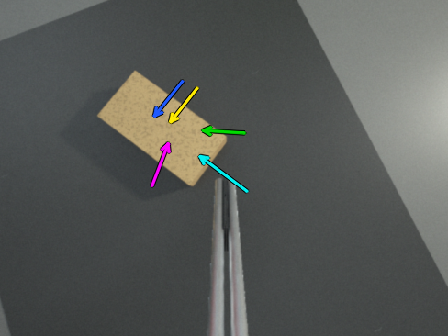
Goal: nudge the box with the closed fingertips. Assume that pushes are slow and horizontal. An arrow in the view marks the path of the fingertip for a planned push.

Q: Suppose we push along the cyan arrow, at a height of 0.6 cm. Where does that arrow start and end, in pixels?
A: From [246, 191] to [200, 156]

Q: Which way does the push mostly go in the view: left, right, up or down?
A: left

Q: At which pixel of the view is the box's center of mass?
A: [164, 129]

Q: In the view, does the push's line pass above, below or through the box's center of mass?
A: Through it

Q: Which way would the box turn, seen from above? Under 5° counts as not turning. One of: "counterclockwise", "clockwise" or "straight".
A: straight
